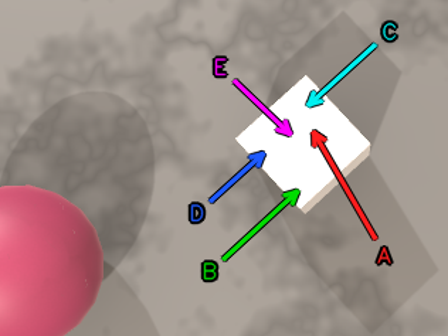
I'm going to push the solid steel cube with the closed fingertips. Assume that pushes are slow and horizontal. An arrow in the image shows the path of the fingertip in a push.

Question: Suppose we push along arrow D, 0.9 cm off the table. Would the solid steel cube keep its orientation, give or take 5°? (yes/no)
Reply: no
